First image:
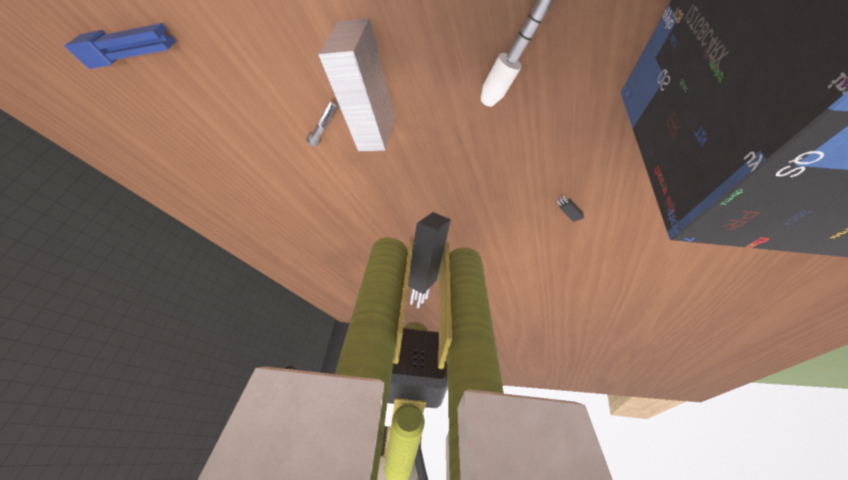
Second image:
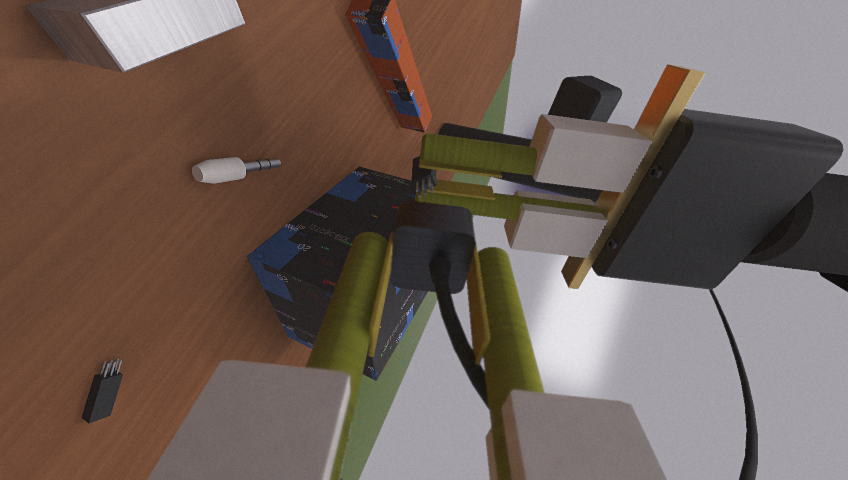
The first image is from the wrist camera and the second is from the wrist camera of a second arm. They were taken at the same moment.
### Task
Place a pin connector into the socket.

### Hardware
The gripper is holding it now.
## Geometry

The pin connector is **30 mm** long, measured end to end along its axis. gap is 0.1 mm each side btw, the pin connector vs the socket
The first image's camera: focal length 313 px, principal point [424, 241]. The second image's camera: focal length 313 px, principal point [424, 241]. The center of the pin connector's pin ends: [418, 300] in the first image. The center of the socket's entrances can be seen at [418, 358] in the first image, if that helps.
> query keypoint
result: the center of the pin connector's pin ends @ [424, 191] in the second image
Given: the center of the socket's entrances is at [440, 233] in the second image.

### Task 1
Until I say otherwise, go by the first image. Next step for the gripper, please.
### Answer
Swing the pin connector's rear end 3° to the near side, pivoting on its tip. Turn it 29° counterclockwise, as seen from its rear end. Move the pin connector 3.8 mm right and 6.3 mm to the near side. Then push it straight in.

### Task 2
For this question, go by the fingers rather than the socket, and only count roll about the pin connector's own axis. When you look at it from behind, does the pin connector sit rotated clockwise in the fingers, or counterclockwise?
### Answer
clockwise

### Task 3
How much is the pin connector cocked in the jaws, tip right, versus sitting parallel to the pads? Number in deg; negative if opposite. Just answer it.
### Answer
-1
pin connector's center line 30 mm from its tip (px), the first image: [434, 221]
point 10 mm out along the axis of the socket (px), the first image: [422, 341]
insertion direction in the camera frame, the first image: [-0.13, 0.80, 0.59]
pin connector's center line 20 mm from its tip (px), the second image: [424, 170]
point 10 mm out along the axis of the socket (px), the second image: [440, 217]
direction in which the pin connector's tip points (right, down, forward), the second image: [0.01, 0.59, -0.81]
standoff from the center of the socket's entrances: 22.1 mm
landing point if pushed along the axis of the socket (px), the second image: [421, 223]
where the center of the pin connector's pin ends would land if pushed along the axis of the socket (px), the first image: [411, 341]
